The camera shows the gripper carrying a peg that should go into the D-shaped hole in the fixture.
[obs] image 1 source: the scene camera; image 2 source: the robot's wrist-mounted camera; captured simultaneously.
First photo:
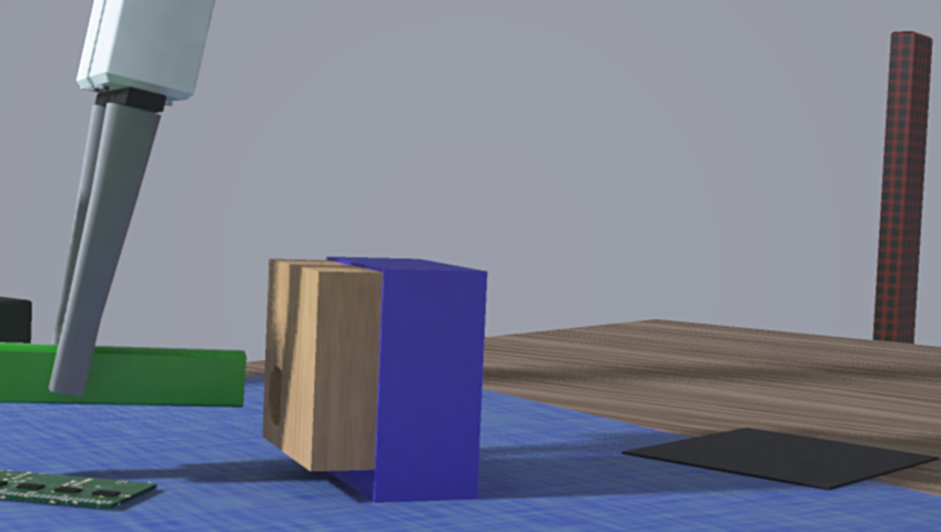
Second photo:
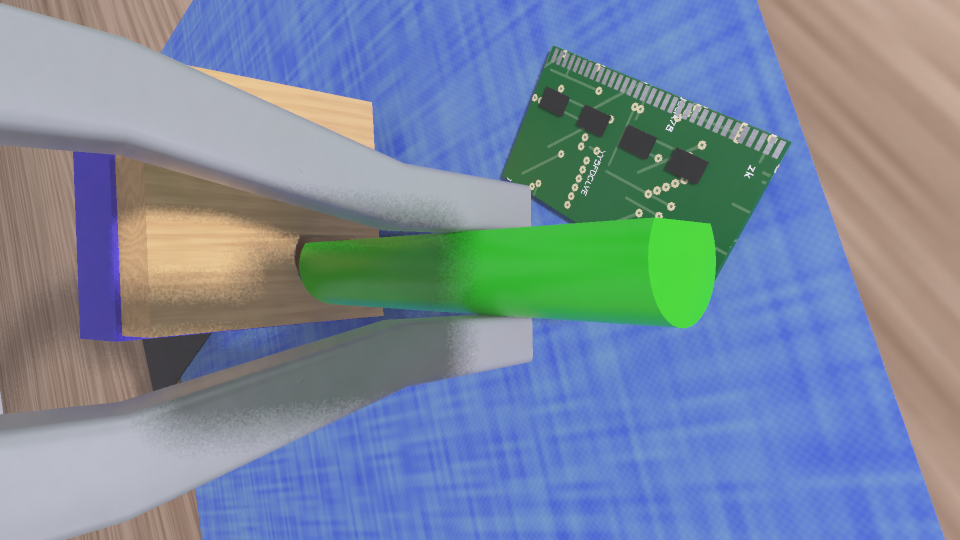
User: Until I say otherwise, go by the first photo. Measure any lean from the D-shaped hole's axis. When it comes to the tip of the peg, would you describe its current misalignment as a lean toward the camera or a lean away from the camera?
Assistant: Toward
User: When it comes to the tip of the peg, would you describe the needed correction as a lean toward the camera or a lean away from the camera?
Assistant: Away
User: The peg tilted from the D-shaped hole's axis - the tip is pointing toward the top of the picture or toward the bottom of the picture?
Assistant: down
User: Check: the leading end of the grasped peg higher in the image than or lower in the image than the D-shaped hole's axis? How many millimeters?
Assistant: higher, 6.7 mm
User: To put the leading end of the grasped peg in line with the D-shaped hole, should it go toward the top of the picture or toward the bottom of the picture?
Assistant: down
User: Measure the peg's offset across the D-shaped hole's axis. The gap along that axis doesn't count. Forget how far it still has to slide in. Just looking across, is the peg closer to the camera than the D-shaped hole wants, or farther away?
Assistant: farther away
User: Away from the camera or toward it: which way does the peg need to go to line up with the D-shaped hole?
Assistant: toward
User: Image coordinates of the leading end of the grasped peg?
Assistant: [242, 378]
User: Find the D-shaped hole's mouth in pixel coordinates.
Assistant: [276, 396]
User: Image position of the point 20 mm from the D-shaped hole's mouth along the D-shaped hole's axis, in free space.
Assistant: [223, 396]
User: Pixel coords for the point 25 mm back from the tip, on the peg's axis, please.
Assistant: [175, 377]
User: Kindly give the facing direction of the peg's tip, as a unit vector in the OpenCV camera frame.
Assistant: [0.95, 0.05, 0.32]
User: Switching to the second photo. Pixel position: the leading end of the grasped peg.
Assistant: [334, 265]
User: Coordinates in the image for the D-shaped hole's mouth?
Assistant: [329, 258]
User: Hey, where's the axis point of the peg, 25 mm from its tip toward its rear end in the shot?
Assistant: [386, 264]
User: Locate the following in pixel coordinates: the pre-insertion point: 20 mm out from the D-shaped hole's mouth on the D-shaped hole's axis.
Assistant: [367, 253]
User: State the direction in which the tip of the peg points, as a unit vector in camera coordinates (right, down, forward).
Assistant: [-0.69, 0.01, 0.72]
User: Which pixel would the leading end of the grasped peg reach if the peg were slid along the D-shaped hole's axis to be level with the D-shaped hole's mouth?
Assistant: [311, 268]
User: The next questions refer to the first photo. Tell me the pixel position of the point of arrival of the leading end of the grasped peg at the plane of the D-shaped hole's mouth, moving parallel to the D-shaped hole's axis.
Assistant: [274, 378]
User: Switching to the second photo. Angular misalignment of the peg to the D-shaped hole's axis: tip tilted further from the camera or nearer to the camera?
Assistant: further
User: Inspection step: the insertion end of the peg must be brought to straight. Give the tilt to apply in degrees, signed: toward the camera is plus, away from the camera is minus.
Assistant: 2°
